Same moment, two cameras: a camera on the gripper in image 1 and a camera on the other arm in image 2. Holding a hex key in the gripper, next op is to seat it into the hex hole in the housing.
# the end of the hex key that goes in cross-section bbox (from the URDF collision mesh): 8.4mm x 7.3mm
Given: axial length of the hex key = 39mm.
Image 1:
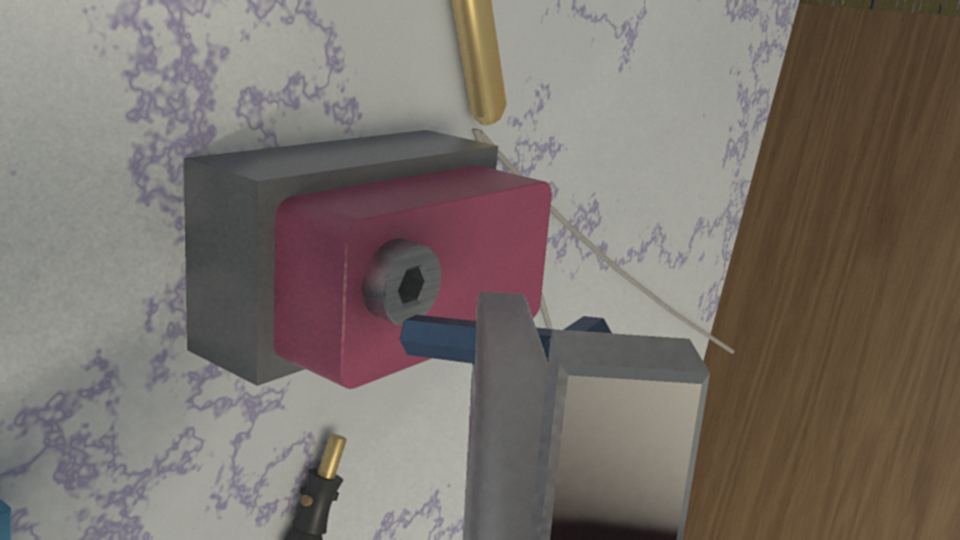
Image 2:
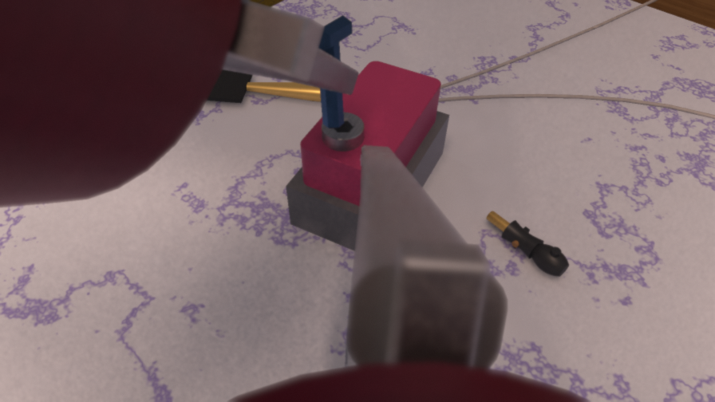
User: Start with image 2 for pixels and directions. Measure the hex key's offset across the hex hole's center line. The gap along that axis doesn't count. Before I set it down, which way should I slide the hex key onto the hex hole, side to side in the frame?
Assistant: Right
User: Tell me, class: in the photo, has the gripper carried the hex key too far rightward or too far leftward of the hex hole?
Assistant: It has carried it too far leftward.
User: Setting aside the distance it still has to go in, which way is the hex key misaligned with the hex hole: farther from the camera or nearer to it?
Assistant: Nearer
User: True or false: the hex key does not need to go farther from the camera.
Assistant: False
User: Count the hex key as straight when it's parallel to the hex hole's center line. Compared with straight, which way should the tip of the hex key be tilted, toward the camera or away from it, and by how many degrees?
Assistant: Away from the camera, 13°
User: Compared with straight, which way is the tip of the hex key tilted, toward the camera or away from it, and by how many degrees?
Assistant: Toward the camera, 13°
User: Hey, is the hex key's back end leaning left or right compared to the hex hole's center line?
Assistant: Left
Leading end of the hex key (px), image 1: (409, 334)
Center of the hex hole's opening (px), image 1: (414, 286)
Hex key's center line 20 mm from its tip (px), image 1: (498, 345)
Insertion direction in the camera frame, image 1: [-0.77, -0.25, 0.59]
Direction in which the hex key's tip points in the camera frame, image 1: [-0.87, -0.07, 0.48]
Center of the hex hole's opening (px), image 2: (343, 125)
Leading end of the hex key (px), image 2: (333, 124)
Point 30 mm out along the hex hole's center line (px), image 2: (342, 64)
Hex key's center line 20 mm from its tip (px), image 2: (330, 75)
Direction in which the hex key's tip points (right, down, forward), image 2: [0.04, 0.82, 0.58]
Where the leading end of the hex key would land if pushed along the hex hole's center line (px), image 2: (334, 148)
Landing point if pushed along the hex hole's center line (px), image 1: (365, 316)
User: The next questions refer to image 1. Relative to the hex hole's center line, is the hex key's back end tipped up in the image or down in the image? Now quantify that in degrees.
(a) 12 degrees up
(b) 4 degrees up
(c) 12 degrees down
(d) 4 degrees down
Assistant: a
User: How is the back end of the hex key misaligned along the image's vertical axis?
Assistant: Tilted up
